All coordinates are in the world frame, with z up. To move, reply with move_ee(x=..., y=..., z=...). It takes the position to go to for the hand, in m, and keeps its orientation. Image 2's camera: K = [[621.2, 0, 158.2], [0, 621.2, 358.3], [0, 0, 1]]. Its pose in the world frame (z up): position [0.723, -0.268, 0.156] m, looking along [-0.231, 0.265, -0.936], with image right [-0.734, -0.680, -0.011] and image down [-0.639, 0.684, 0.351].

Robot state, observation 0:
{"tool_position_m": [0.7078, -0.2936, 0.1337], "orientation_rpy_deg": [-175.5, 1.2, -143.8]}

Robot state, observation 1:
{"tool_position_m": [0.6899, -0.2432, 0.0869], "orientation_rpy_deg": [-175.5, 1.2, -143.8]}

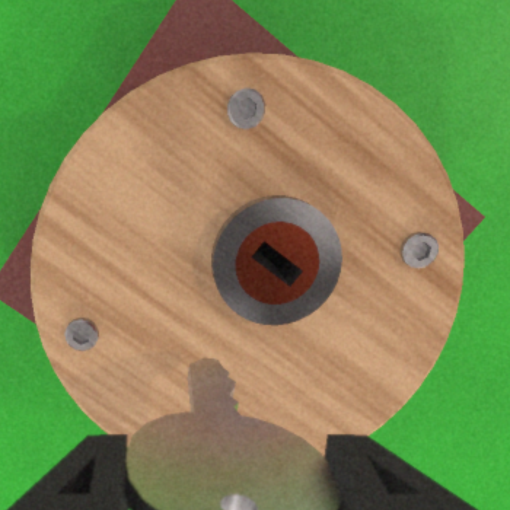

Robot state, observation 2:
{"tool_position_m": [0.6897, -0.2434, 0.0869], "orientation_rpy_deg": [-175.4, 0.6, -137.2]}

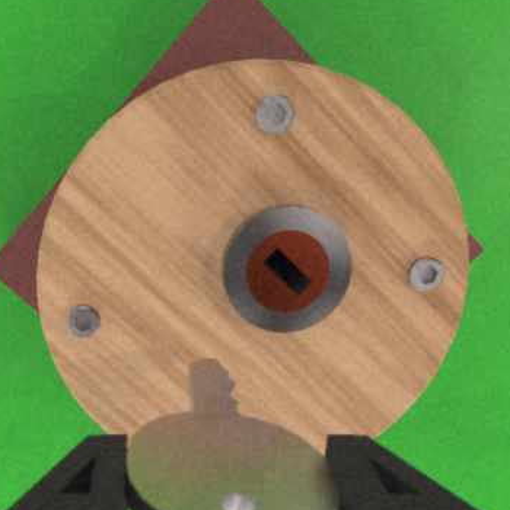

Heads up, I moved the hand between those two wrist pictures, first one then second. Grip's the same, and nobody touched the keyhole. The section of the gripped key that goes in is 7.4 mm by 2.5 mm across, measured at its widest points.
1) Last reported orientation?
[-175.4, 0.6, -137.2]
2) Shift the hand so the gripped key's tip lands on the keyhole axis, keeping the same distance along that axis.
move_ee(x=0.6908, y=-0.2626, z=0.0869)
